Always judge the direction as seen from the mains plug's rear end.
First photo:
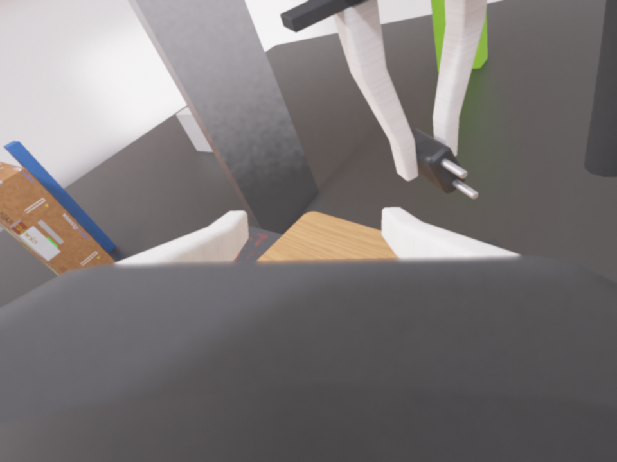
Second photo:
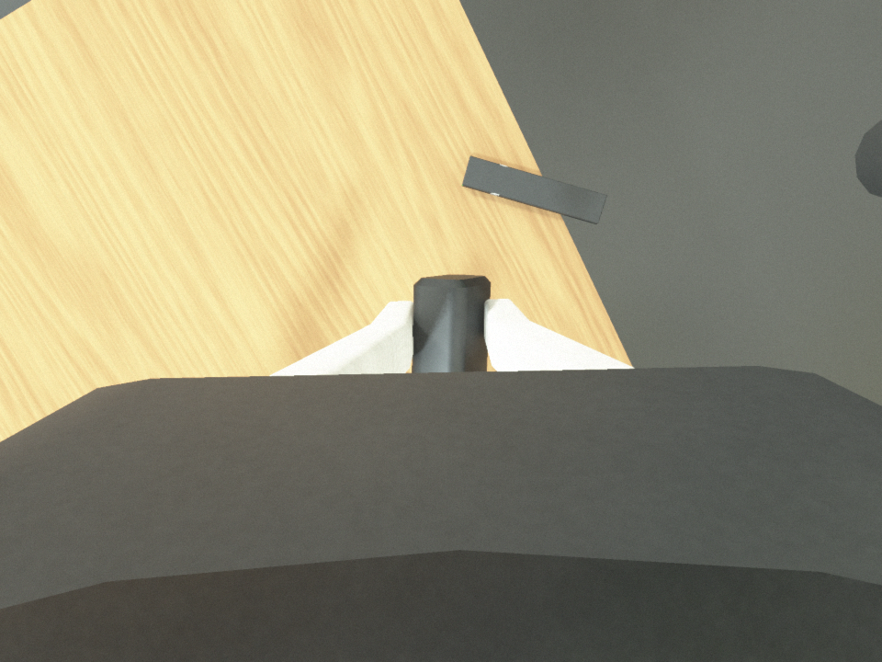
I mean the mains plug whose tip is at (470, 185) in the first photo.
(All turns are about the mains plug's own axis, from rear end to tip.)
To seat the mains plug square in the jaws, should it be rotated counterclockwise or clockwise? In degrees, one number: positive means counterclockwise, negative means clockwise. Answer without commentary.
18
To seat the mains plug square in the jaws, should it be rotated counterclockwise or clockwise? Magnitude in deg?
Counterclockwise, 18°
